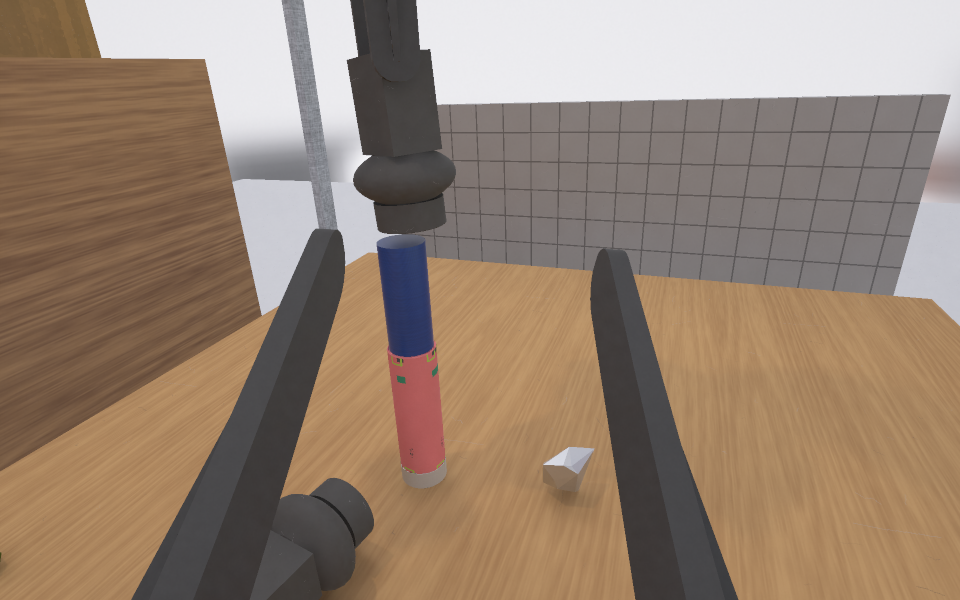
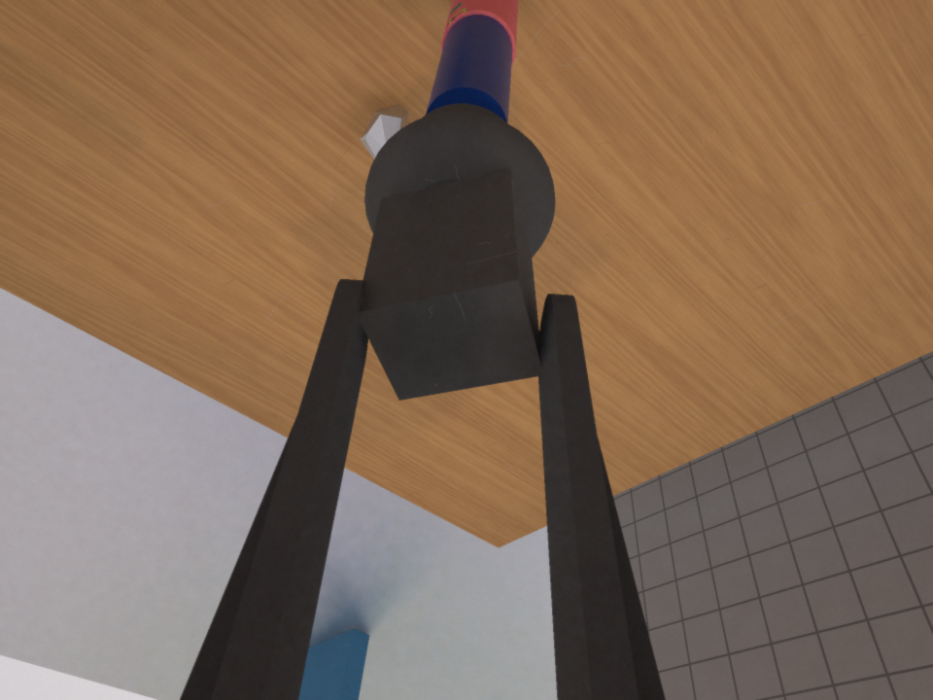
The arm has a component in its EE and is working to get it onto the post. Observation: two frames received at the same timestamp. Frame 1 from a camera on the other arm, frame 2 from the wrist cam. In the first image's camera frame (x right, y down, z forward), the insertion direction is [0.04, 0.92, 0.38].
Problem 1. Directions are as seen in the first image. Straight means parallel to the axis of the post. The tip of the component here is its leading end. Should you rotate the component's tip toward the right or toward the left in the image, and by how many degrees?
Toward the left, 3°
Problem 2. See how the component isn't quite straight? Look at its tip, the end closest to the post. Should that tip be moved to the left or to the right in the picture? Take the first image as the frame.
Left
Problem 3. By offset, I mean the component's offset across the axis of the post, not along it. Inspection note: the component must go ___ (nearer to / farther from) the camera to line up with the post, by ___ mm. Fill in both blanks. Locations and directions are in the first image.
Nearer to, 1 mm
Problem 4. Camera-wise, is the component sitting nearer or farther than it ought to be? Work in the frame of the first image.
farther
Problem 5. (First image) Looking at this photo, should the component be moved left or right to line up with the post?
It should be moved left.
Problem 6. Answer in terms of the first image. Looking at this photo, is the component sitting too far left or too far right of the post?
It's sitting too far right.
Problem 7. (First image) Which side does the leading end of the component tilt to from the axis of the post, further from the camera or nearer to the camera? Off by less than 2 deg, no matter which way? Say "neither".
nearer
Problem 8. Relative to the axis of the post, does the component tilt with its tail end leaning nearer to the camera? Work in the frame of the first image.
no
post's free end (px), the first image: (400, 241)
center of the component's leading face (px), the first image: (412, 225)
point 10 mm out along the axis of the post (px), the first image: (398, 222)
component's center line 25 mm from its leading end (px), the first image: (405, 176)
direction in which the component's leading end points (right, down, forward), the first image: [0.10, 0.93, 0.35]
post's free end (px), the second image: (465, 128)
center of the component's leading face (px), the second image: (462, 162)
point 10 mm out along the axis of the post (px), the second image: (463, 144)
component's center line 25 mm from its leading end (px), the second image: (460, 204)
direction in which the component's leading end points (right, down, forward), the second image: [0.01, -0.68, 0.73]
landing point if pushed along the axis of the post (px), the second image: (464, 149)
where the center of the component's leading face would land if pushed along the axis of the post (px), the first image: (413, 239)
